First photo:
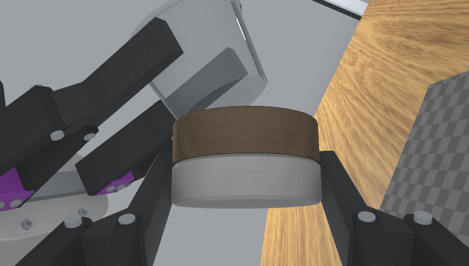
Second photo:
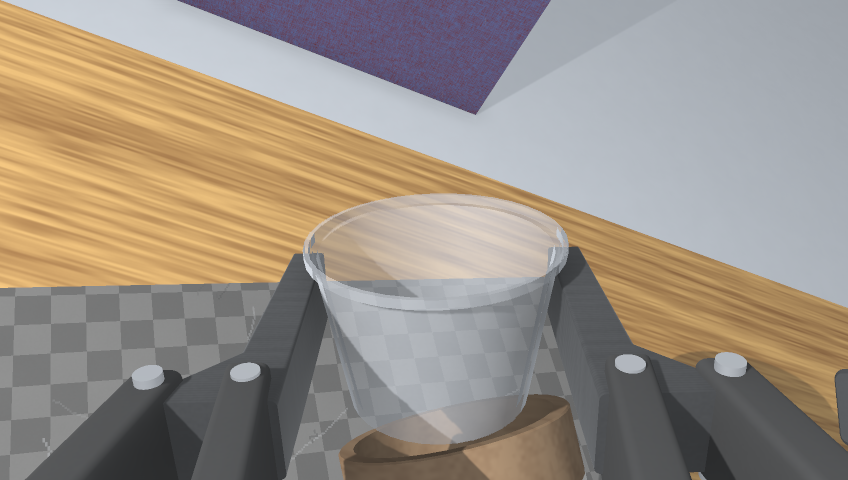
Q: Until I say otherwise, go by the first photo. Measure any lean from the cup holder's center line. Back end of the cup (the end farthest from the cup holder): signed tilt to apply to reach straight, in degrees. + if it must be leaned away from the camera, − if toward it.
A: -3°
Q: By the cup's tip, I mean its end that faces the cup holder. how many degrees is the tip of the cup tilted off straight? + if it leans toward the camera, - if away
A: +3°
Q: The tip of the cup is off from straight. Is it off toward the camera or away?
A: toward
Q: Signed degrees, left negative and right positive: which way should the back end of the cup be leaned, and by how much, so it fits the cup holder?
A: +28°
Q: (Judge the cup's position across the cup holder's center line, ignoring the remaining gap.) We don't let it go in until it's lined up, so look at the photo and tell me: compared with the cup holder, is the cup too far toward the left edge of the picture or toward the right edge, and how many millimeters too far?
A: Toward the left edge, 7.8 mm
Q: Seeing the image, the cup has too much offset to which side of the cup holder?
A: The left
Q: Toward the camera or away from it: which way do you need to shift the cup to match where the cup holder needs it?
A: Toward
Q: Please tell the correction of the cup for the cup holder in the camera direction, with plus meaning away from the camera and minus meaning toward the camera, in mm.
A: -5.1 mm
